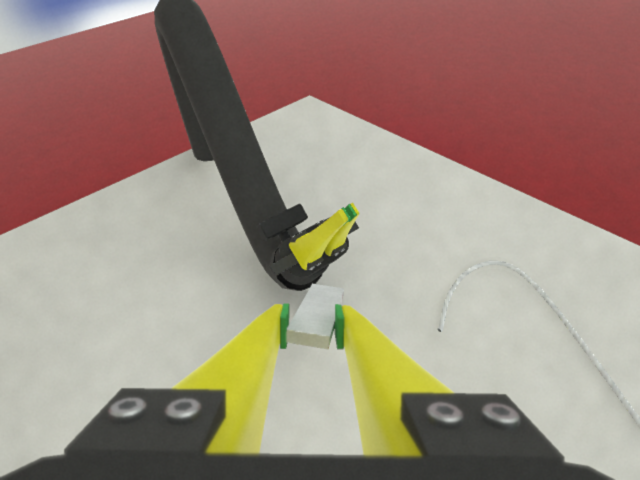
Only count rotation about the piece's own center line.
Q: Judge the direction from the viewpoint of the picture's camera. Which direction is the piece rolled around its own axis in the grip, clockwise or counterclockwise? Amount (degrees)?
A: Clockwise, 5 degrees

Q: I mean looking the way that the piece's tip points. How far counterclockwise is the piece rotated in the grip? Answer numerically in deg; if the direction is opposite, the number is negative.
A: -5

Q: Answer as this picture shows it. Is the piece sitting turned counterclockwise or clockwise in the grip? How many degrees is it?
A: Clockwise, 5 degrees

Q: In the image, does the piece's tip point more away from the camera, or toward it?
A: Away
